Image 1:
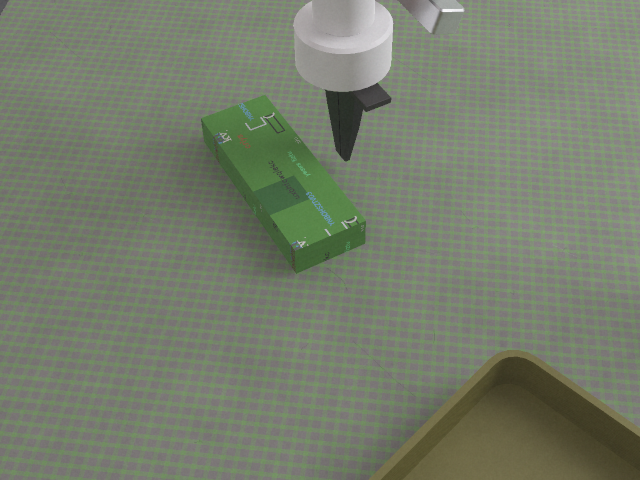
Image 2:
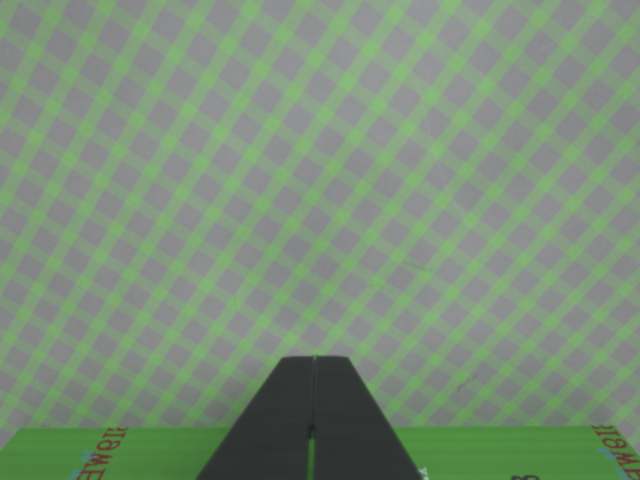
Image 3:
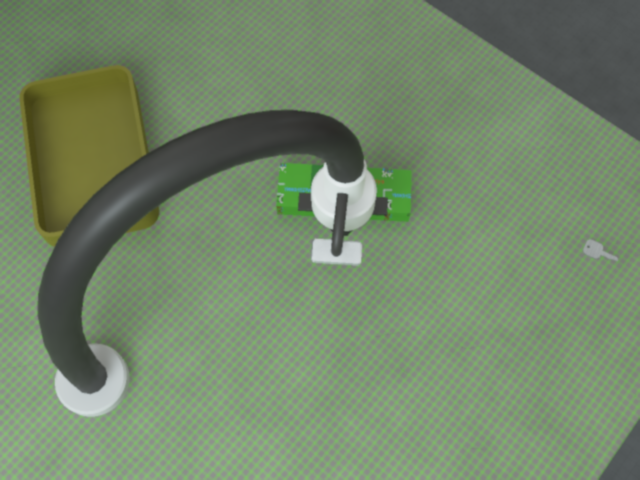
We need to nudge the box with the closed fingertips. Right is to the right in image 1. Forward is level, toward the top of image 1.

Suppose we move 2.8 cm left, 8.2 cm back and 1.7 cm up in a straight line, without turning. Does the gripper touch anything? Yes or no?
Yes
